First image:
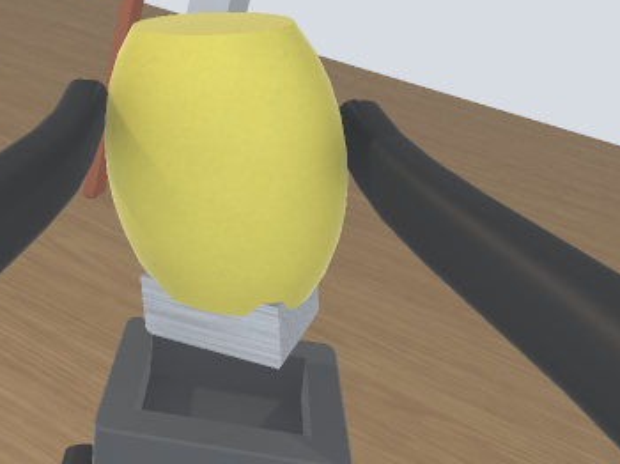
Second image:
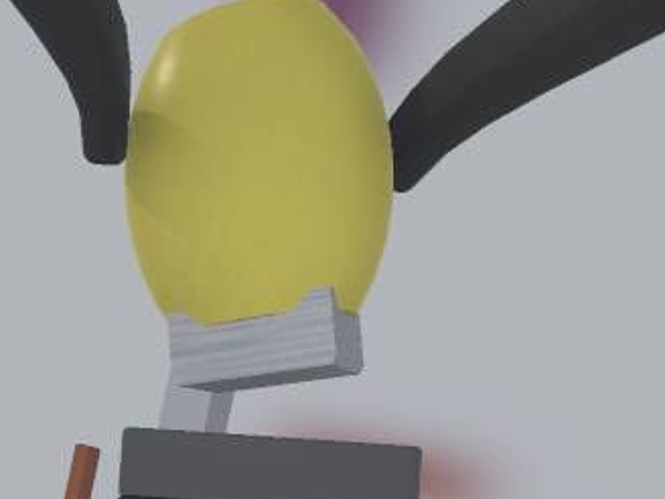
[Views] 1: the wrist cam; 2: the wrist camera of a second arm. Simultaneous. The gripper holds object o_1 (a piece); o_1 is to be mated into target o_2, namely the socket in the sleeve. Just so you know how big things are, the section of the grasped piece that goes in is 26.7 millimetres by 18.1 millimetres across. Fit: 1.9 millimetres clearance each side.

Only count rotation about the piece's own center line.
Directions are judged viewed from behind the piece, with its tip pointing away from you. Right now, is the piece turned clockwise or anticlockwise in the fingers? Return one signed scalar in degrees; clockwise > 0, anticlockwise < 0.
29.2
